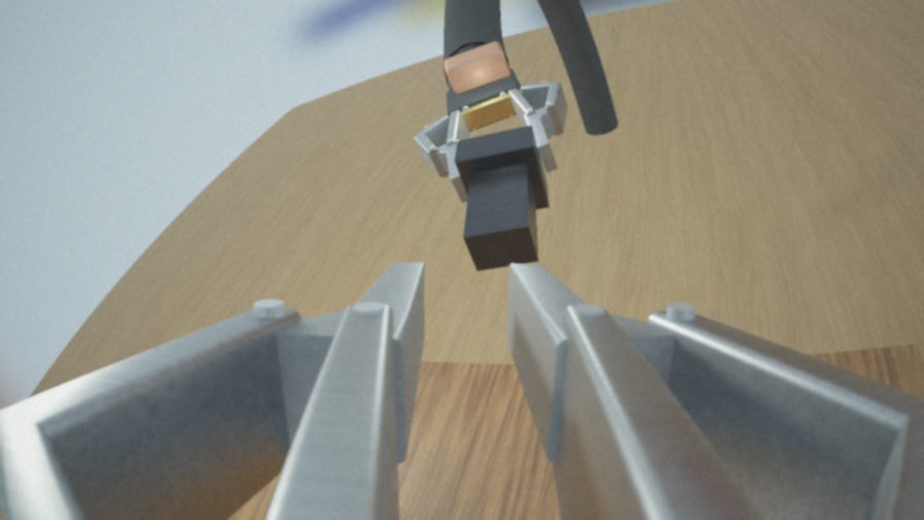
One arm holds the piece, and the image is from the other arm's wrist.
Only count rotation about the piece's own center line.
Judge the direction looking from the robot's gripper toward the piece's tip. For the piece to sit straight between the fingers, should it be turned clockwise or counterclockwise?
Clockwise
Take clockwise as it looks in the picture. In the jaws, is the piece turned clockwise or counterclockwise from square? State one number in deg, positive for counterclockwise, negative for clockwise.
-4.5
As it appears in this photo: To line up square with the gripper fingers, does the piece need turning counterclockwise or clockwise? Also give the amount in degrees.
Counterclockwise, 4.5°
